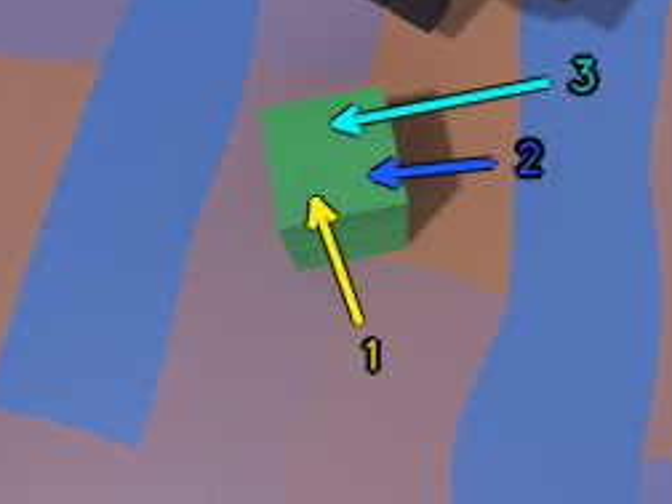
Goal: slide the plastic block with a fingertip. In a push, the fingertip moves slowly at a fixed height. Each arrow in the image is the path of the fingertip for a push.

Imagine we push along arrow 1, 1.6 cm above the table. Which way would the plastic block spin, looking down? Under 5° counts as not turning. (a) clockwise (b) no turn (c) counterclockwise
a
